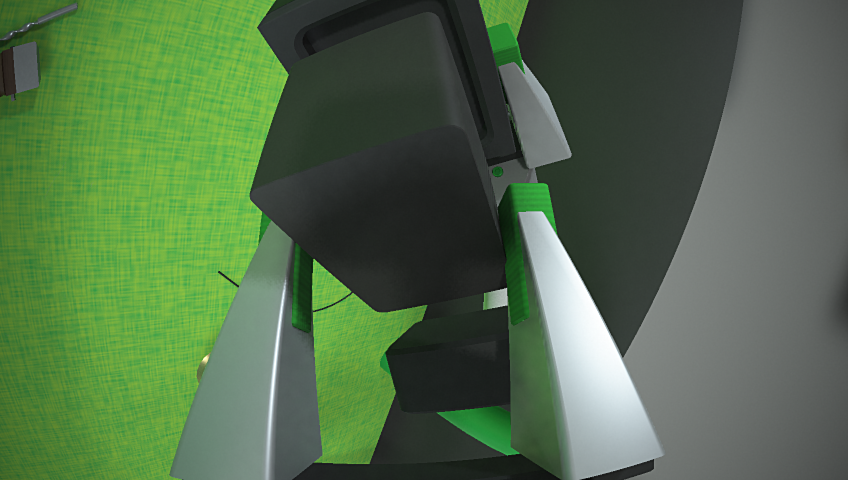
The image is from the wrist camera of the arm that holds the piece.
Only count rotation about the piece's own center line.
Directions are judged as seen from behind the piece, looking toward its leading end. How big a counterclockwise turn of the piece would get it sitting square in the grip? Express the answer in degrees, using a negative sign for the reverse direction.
-20
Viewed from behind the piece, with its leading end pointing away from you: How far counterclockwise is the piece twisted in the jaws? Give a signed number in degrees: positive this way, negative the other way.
+20
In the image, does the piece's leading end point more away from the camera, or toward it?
Away
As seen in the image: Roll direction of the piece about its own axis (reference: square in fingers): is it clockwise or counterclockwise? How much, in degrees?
20 degrees counterclockwise
